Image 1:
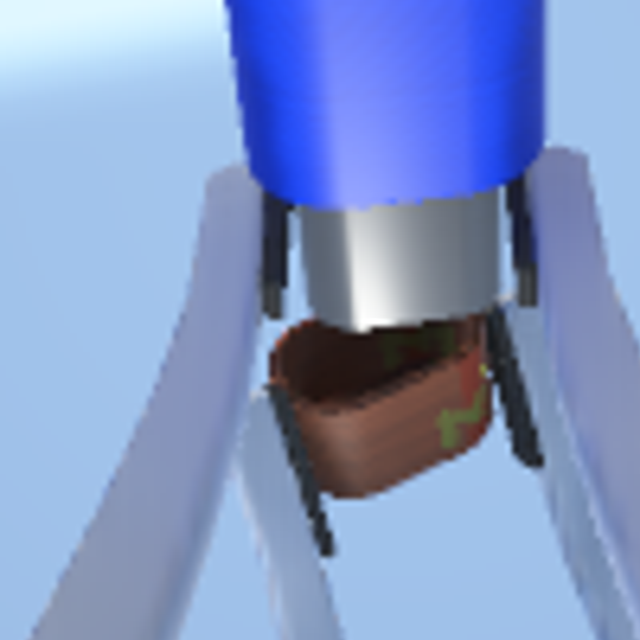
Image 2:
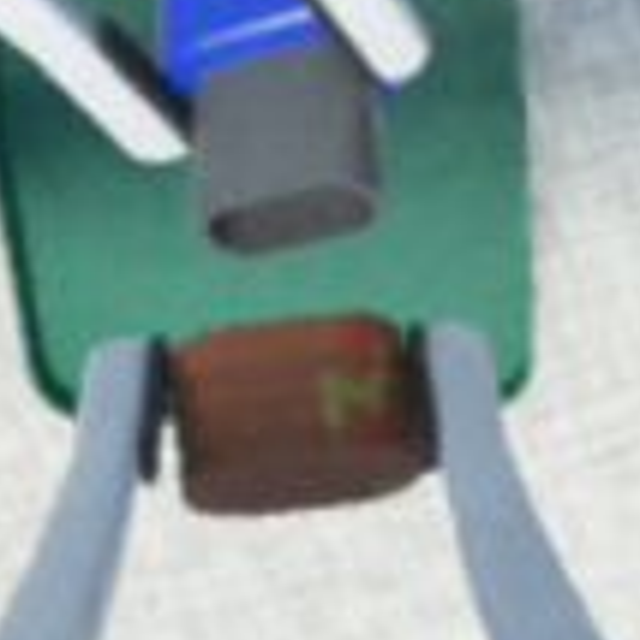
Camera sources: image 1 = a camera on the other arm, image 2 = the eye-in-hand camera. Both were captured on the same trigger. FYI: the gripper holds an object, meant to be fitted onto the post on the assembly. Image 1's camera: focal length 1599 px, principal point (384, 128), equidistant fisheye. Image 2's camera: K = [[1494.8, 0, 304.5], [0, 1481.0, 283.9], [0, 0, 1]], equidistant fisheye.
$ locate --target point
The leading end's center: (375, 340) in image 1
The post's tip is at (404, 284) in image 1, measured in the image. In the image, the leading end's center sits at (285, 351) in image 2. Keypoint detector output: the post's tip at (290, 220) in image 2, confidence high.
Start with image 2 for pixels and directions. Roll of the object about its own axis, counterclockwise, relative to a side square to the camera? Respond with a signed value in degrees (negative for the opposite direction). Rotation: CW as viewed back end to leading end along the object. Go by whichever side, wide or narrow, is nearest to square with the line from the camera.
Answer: -0.6
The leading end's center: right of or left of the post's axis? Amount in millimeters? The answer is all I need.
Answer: left, 1.0 mm
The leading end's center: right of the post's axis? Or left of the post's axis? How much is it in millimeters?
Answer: left, 1.0 mm
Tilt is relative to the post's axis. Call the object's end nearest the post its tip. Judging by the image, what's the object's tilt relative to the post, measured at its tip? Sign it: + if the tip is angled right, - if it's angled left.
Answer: -4.4°
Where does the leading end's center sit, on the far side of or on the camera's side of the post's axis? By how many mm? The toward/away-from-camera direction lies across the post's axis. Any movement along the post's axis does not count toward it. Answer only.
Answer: far side, 5.1 mm
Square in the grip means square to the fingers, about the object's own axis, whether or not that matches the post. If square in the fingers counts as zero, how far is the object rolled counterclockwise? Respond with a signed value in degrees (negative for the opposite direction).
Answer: 0.0
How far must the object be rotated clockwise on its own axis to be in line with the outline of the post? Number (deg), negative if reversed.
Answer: -20.2
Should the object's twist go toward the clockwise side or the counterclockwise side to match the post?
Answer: counterclockwise
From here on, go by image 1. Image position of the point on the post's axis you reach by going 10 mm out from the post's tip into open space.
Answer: (409, 361)
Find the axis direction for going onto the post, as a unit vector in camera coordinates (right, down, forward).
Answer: [-0.05, -0.79, -0.61]
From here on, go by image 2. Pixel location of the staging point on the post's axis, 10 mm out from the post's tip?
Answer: (295, 315)
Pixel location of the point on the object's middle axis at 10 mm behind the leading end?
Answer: (298, 449)
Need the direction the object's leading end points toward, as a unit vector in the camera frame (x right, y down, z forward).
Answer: [-0.12, -0.87, 0.49]
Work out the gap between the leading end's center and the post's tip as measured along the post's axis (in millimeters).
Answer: 11.1 mm
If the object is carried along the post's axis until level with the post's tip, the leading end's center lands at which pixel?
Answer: (281, 248)
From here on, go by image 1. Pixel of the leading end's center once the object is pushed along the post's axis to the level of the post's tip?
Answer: (368, 256)
